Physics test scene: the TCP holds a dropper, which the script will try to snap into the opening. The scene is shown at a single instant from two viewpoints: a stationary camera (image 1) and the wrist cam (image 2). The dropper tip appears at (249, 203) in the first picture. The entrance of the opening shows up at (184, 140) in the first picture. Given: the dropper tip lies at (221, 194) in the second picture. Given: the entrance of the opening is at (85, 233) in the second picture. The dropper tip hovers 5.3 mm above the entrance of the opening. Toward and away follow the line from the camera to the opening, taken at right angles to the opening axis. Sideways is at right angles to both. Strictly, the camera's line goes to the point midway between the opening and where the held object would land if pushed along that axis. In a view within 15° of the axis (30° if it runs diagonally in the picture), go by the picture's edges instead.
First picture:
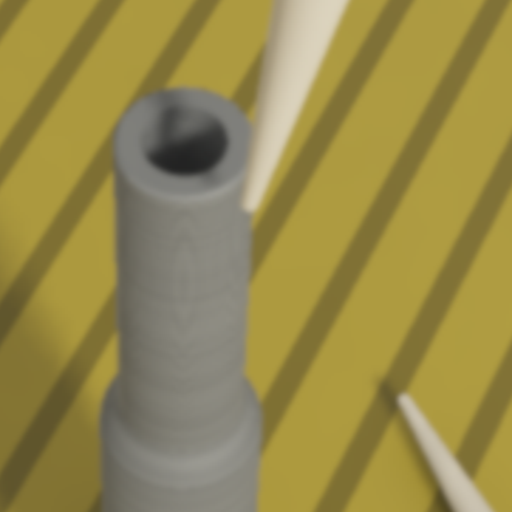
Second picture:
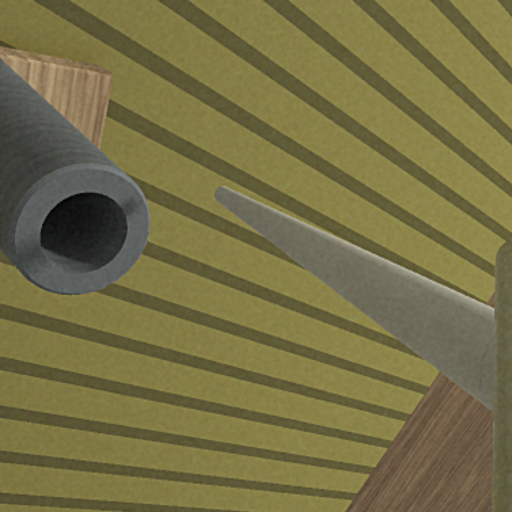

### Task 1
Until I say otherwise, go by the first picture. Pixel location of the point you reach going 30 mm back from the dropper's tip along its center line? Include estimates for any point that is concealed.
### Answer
(305, 12)

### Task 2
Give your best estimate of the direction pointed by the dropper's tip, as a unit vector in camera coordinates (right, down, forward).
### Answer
[-0.11, 0.63, 0.77]

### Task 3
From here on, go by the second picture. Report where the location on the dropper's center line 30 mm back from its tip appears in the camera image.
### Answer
(417, 311)

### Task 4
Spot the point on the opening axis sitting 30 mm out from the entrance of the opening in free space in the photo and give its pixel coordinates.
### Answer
(252, 402)

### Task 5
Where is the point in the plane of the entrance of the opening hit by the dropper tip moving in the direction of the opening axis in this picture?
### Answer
(194, 170)

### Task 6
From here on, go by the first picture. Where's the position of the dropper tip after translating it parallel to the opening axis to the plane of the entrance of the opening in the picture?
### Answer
(247, 234)

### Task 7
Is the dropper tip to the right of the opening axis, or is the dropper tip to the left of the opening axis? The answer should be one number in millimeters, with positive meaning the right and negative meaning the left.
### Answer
+7

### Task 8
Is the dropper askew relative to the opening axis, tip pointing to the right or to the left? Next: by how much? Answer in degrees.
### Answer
left, 8 degrees

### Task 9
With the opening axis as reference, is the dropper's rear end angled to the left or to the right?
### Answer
right

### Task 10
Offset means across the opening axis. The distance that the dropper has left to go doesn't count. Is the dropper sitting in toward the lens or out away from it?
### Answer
in

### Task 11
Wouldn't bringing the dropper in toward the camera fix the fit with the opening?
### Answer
No

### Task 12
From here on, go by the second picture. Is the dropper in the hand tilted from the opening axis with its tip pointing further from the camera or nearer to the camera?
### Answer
further

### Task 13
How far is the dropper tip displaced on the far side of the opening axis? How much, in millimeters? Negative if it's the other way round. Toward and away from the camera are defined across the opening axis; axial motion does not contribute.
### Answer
+4

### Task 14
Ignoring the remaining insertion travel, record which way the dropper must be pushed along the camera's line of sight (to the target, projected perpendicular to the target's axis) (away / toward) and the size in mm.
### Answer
Toward, 4 mm
